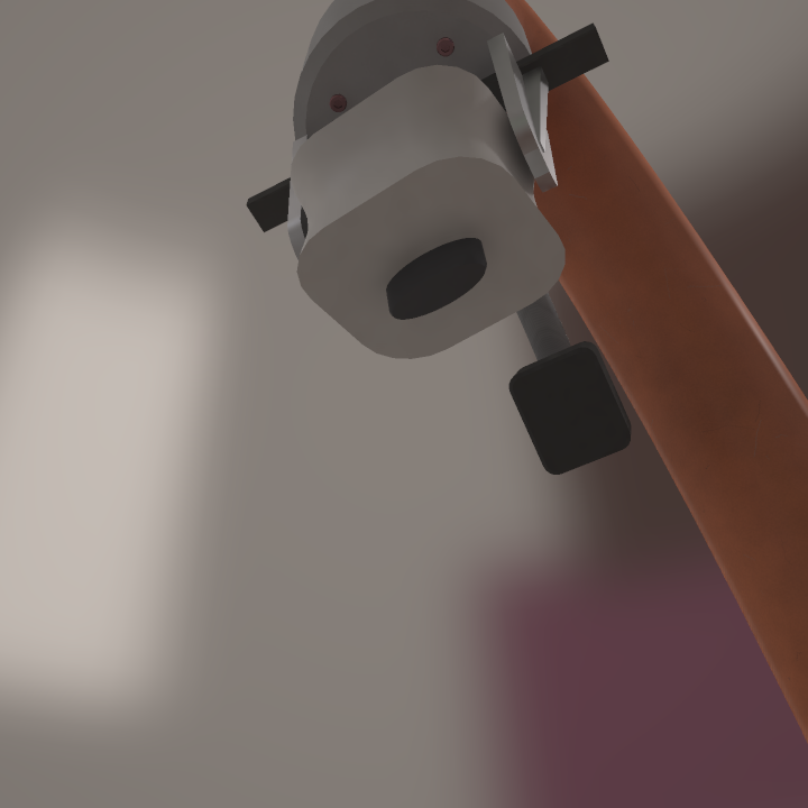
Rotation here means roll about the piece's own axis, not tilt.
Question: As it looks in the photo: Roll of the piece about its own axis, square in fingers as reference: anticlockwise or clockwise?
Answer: anticlockwise
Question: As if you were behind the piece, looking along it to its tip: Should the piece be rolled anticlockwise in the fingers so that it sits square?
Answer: yes
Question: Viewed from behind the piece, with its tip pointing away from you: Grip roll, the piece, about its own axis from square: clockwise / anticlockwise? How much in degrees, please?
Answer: clockwise, 7.6°
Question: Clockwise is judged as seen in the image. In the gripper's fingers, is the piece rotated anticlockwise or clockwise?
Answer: anticlockwise
